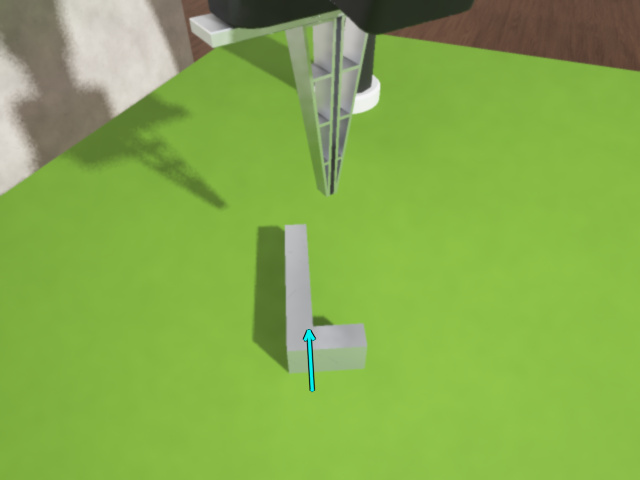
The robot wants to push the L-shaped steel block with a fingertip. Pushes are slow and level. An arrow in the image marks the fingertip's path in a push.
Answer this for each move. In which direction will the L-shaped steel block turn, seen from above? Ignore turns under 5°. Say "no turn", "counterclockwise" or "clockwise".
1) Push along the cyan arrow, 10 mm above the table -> no turn
